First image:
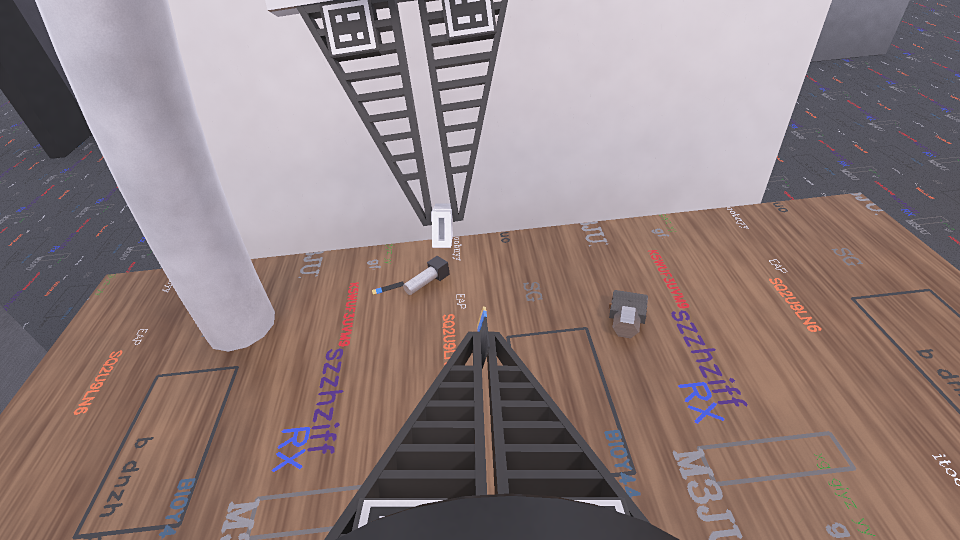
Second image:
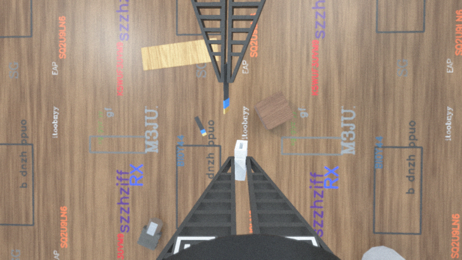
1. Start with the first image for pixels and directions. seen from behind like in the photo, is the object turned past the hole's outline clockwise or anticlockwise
clockwise
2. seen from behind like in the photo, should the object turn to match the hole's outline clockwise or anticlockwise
anticlockwise
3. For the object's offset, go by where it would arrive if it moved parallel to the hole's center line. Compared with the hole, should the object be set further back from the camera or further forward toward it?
Further forward
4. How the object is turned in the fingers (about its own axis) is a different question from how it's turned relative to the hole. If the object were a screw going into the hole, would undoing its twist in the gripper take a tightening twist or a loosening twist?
It would take a loosening twist of 16 degrees.
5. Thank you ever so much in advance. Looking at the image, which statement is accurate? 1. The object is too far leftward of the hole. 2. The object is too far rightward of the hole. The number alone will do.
2
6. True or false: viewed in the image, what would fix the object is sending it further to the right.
False
